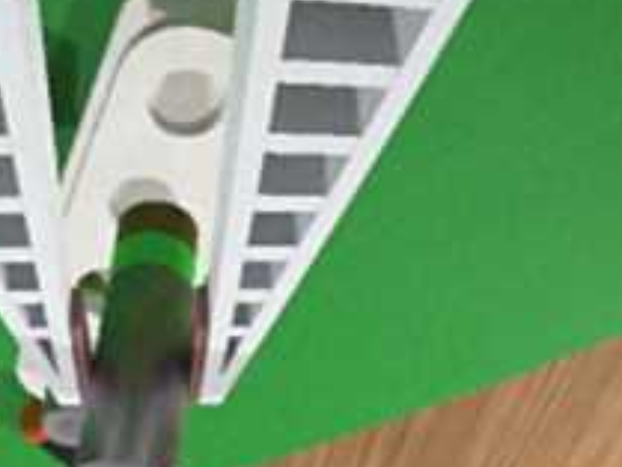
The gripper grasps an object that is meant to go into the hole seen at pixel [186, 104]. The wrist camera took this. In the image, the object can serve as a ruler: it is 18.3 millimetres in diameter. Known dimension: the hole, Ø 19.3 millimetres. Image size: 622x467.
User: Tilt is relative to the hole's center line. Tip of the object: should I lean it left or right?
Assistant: Left.

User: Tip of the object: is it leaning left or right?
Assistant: Right.

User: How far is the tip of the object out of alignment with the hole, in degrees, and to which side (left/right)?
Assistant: 7 degrees, right

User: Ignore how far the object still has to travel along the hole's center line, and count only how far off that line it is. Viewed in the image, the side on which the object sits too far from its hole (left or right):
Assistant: Left

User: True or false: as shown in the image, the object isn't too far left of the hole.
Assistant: False

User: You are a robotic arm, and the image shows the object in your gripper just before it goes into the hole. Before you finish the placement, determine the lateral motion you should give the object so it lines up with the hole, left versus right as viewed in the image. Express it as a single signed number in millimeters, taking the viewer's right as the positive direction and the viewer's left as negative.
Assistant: +9 mm

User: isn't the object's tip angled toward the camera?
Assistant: yes

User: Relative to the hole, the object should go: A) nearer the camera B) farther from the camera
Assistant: A

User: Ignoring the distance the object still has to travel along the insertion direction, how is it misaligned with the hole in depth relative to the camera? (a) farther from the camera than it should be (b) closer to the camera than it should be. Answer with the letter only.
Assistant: a

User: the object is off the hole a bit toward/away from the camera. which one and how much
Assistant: away, 14 mm
